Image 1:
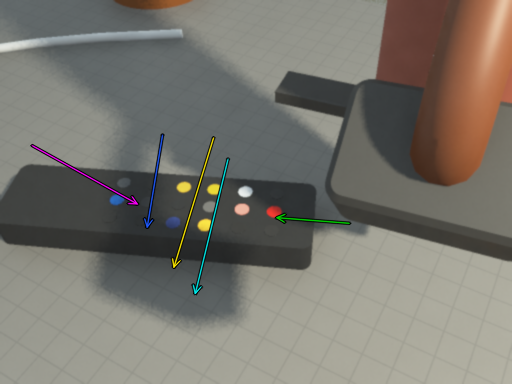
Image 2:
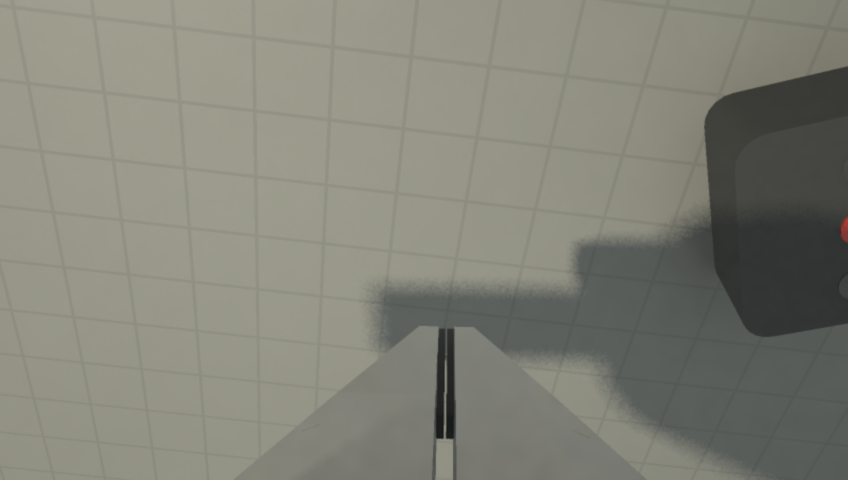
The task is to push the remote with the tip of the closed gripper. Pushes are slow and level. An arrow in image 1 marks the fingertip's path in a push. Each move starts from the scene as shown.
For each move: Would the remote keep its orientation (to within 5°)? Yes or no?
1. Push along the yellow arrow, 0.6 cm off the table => No
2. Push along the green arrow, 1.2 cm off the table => Yes
